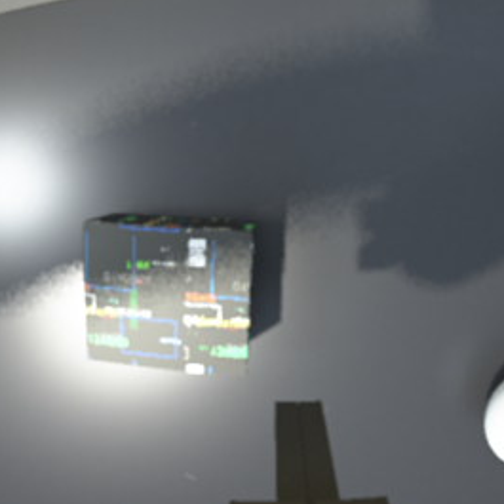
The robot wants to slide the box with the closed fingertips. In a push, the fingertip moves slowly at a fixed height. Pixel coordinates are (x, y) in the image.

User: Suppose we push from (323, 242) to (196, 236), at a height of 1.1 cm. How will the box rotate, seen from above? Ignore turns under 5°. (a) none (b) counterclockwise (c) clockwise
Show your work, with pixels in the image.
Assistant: In the image, it goes mostly left.
The center of mass is at (173, 288). Projected to the push's height, it's at (177, 283).
The push's line passes above the center of mass.
Pushing left, above the center of mass, turns it counterclockwise.
Answer: b
